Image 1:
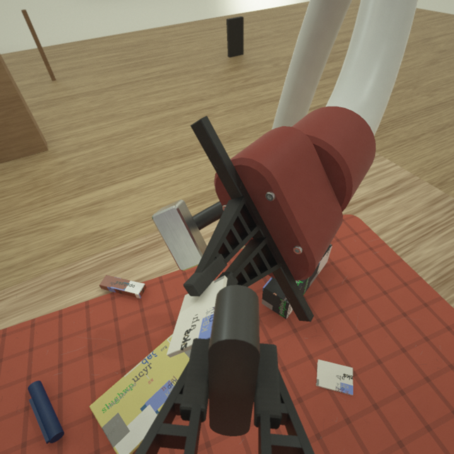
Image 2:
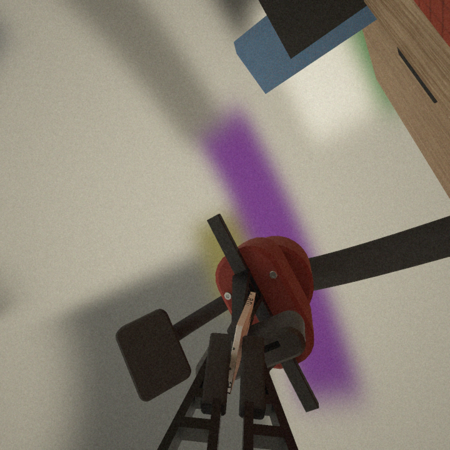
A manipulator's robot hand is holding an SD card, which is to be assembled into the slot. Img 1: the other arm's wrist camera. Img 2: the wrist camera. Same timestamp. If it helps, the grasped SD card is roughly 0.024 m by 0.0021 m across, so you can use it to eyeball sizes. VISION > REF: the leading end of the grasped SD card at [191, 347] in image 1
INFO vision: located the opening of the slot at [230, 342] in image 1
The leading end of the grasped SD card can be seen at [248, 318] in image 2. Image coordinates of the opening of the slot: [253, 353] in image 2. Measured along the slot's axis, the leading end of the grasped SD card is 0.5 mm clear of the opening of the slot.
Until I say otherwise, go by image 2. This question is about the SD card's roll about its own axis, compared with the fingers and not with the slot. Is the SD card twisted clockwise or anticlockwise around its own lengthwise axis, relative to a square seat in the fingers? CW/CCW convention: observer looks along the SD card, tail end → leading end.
Clockwise

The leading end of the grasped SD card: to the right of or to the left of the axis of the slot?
Left

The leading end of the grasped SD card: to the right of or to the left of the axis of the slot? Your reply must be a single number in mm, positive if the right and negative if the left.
-7

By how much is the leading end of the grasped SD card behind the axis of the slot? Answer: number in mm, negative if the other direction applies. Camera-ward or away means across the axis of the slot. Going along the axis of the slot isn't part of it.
-14

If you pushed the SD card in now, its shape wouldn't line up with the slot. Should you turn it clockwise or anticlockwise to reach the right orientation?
Turn it clockwise.
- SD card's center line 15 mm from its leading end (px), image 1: [198, 315]
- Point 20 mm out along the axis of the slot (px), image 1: [233, 301]
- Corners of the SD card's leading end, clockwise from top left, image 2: [250, 291], [255, 292], [245, 345], [240, 344]
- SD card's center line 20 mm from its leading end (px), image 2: [239, 342]
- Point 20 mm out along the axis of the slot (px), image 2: [245, 381]
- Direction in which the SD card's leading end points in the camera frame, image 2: [0.22, -0.11, 0.97]
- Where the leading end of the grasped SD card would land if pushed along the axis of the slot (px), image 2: [248, 318]
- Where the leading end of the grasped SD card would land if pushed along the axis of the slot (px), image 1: [190, 348]

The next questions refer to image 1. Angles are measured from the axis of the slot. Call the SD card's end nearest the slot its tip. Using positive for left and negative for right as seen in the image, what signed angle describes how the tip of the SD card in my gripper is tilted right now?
2°
